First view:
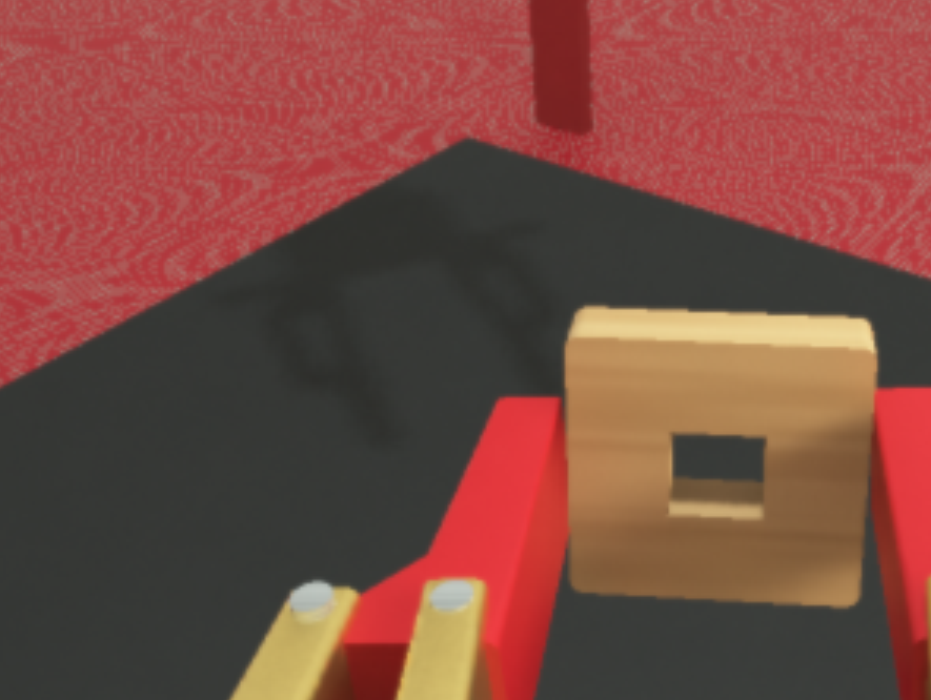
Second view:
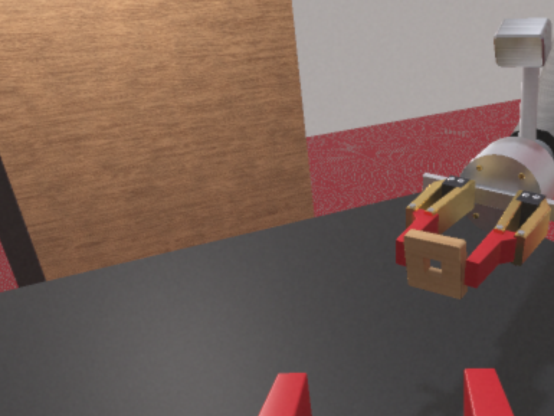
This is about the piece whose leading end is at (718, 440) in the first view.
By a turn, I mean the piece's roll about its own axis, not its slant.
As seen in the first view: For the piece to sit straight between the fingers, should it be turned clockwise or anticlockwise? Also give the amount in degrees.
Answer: Anticlockwise, 4 degrees

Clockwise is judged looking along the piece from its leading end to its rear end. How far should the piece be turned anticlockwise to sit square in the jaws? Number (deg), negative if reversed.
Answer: -4

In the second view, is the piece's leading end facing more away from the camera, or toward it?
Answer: Toward
